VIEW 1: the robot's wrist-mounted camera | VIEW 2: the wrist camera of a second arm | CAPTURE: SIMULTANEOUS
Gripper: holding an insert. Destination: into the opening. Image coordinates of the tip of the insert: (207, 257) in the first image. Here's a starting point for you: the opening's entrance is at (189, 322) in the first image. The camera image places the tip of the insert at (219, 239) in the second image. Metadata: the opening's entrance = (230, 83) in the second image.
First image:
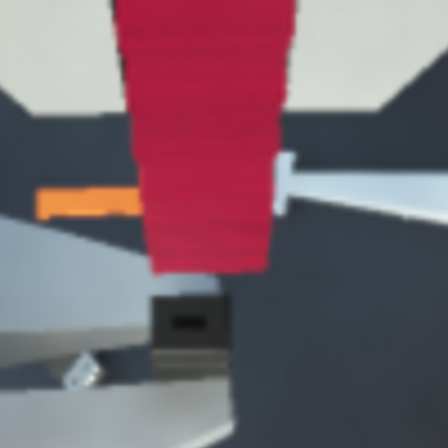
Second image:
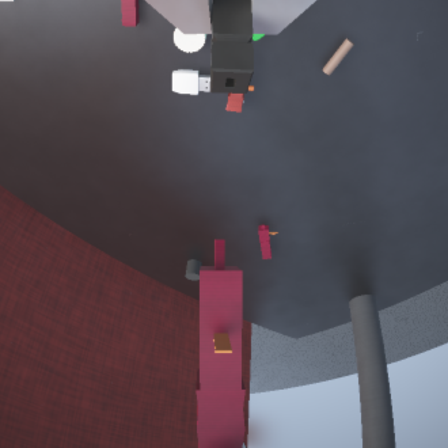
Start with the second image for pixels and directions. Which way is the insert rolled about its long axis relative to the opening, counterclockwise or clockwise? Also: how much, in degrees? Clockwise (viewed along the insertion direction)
Can't tell exactly from this view: somewhere between 5° clockwise and 23° counterclockwise. A closer look or another angle would help.

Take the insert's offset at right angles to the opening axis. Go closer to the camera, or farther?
Closer.

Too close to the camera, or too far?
Too far.

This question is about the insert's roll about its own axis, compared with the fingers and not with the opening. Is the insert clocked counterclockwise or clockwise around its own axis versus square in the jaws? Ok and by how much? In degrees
Unclear from this view: probably between 14° clockwise and 15° counterclockwise. I'd look again from closer, or from another side.

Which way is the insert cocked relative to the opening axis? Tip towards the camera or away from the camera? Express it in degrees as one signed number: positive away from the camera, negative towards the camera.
0
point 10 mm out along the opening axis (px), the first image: (188, 298)
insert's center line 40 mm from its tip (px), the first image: (205, 65)
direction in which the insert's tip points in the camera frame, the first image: [-0.01, 0.21, 0.98]
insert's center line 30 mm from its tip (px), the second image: (219, 396)
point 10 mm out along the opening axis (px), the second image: (230, 133)
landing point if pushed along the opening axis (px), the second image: (221, 88)
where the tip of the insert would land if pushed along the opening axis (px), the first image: (208, 334)

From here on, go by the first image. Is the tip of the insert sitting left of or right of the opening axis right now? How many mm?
right, 2 mm
